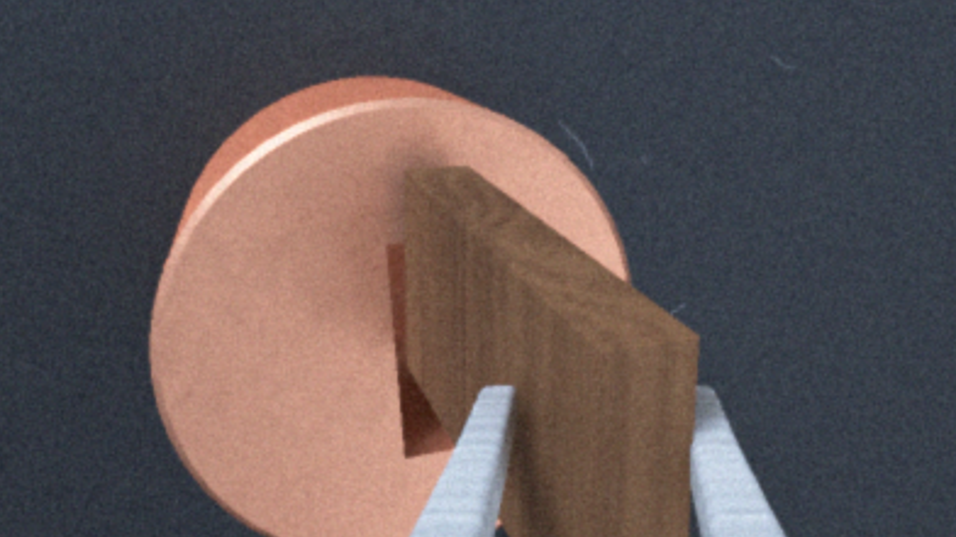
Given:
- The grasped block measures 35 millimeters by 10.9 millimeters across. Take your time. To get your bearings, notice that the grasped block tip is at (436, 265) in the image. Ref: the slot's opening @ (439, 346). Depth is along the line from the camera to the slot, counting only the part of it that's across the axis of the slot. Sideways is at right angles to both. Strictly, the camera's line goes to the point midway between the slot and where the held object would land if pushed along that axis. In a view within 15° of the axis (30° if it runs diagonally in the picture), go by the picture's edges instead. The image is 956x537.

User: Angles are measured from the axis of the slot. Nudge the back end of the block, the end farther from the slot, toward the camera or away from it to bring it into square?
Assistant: Toward the camera

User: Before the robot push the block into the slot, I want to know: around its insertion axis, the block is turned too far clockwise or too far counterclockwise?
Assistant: Too far clockwise

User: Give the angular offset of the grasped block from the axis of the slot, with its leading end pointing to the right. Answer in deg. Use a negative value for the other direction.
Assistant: -3

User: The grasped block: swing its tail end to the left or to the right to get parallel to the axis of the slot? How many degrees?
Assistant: 3° left

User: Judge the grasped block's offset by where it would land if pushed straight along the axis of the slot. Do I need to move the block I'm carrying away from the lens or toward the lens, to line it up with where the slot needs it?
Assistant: I need to move it away from the lens.

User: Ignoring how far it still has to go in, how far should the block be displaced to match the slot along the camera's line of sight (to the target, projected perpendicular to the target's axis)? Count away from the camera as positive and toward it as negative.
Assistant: +15 mm

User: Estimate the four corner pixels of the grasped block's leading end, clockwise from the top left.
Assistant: (404, 169), (467, 165), (466, 355), (406, 364)

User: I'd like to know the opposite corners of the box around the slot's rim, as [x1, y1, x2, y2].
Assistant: [385, 233, 489, 459]

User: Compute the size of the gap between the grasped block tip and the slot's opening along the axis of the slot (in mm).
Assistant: 4

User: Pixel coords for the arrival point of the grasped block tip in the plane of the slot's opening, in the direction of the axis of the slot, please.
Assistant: (432, 259)
